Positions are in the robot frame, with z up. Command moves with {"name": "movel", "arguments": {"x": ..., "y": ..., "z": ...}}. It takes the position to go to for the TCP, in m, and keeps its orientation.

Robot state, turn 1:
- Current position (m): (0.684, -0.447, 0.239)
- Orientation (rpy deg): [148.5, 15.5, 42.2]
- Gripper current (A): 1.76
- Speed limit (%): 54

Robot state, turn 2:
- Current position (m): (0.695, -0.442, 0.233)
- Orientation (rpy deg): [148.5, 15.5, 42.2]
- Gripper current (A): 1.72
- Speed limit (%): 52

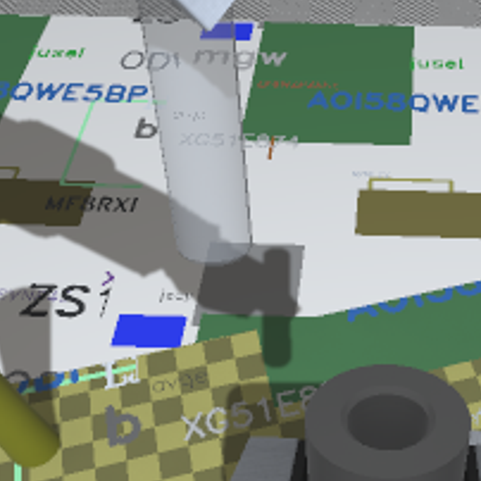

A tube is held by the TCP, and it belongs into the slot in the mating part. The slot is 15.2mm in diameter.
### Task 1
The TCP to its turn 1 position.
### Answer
{"name": "movel", "arguments": {"x": 0.684, "y": -0.447, "z": 0.239}}
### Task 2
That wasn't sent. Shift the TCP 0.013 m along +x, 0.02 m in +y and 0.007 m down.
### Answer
{"name": "movel", "arguments": {"x": 0.708, "y": -0.422, "z": 0.226}}
